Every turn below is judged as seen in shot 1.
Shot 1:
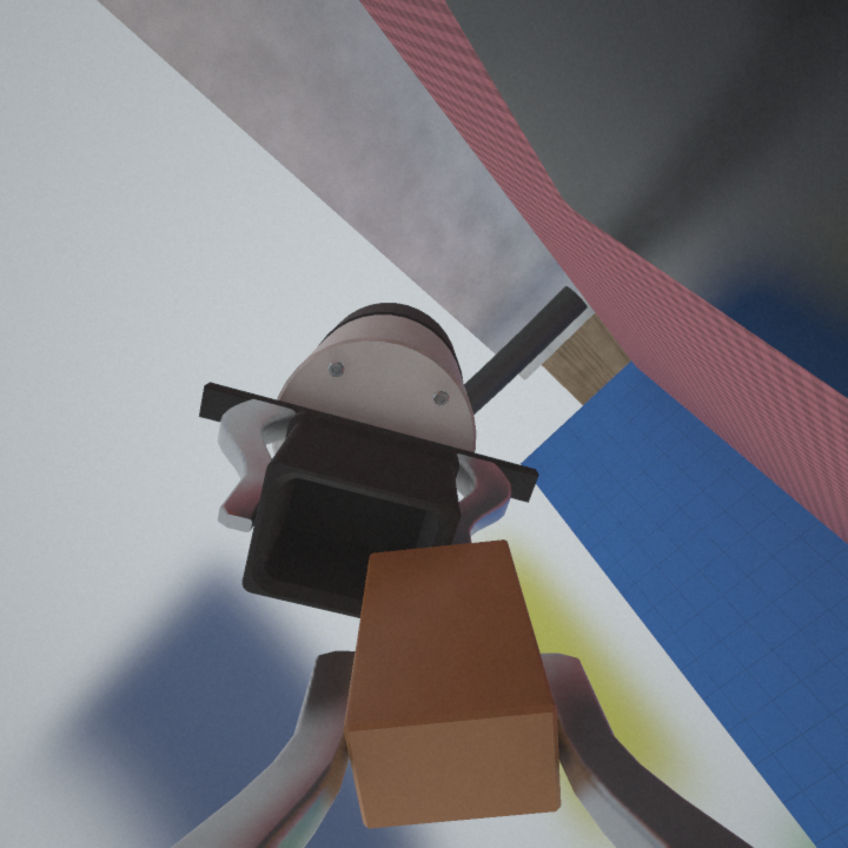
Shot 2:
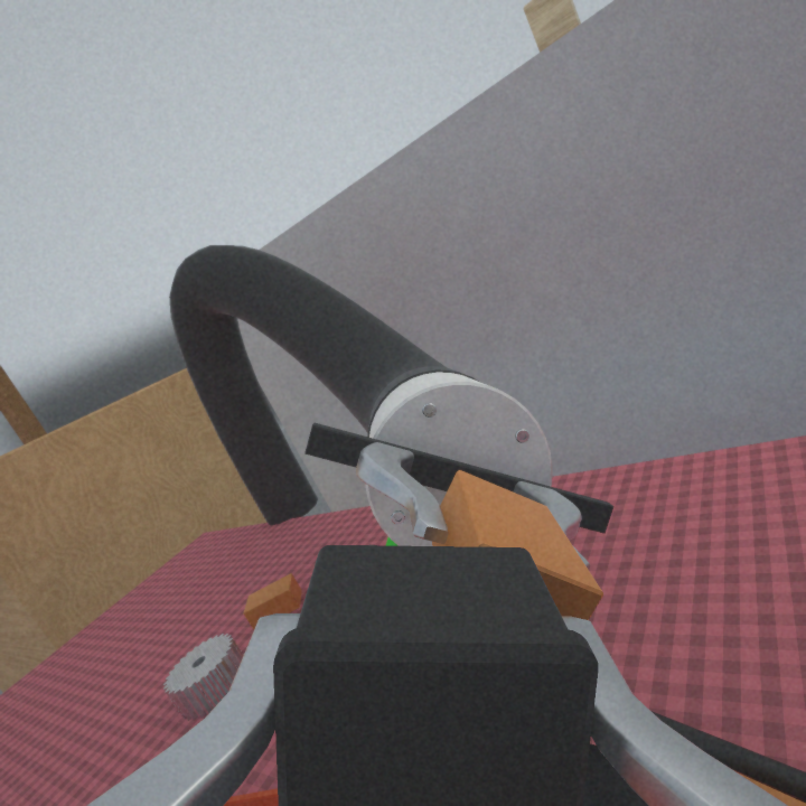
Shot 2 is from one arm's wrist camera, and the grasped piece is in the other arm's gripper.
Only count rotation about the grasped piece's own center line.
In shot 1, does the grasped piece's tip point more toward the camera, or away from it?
away

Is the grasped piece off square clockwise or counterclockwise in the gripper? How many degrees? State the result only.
8° counterclockwise

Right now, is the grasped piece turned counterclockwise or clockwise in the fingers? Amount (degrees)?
8° counterclockwise
